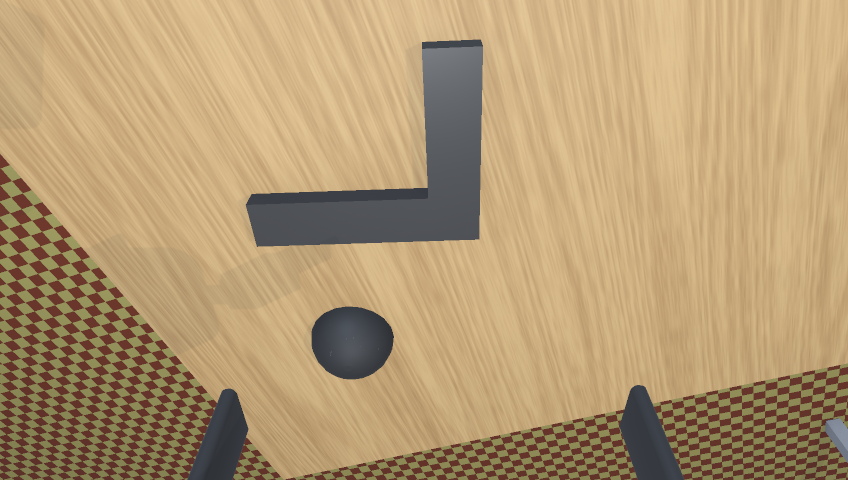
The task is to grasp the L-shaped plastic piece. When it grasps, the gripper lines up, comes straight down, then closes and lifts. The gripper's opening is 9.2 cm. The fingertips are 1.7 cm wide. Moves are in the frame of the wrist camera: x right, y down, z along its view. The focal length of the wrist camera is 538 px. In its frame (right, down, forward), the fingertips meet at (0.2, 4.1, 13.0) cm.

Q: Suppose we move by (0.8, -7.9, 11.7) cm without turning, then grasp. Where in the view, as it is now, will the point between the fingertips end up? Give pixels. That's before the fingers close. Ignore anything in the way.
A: (445, 157)

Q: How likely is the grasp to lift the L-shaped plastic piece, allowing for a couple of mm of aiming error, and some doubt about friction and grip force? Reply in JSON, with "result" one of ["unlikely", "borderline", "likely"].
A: {"result": "likely"}

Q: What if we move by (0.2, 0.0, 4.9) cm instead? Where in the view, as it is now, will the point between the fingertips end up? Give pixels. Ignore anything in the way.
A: (436, 362)

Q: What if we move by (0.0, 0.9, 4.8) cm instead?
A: (430, 388)

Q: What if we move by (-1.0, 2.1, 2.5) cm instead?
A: (396, 452)

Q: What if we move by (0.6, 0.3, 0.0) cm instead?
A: (458, 419)
